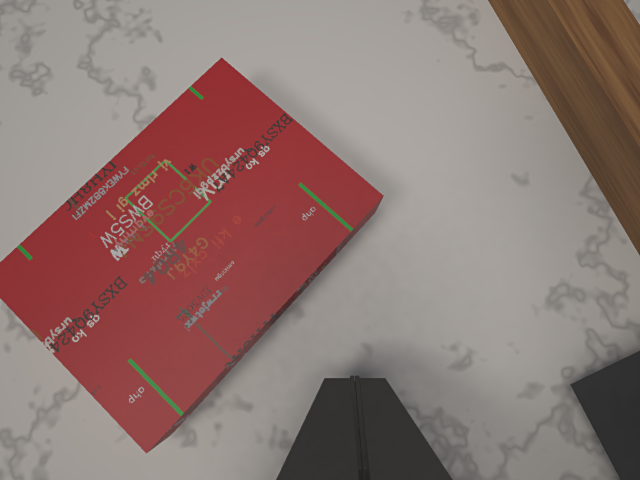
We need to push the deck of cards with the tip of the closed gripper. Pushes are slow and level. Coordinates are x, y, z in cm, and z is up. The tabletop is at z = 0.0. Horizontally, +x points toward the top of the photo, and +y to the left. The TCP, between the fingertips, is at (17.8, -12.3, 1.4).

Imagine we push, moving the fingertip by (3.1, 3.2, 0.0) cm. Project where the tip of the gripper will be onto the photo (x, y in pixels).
(240, 279)

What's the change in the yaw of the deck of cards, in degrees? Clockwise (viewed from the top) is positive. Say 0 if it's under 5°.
0
